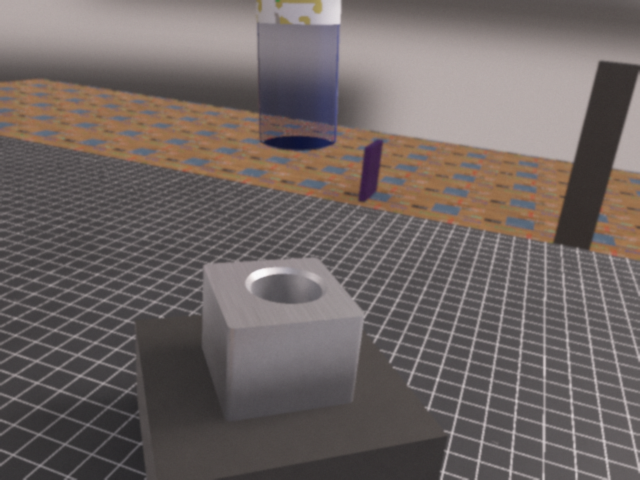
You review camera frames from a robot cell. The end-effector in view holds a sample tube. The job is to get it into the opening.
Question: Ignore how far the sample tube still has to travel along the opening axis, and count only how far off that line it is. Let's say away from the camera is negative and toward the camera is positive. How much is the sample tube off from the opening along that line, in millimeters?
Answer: -2.8 mm
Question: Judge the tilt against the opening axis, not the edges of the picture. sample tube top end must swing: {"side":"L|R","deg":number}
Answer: {"side":"R","deg":4}
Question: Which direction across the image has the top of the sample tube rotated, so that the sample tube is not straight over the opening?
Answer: Left
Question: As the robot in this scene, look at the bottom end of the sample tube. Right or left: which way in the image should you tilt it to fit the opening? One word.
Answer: left
